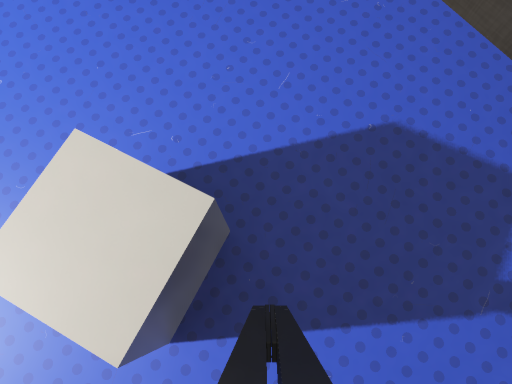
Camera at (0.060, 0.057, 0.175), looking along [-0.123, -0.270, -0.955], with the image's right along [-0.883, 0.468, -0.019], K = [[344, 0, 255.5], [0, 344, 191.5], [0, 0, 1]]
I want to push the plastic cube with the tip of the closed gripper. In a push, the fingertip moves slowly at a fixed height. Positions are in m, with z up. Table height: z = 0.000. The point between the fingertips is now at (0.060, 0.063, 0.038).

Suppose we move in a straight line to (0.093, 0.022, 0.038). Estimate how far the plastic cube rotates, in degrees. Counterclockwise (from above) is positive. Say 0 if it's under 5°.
0

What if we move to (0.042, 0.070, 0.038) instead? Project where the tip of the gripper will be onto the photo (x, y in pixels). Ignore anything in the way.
(320, 304)

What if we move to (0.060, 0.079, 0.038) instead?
(290, 352)

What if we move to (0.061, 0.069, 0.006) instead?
(273, 321)

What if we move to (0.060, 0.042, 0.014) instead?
(246, 267)
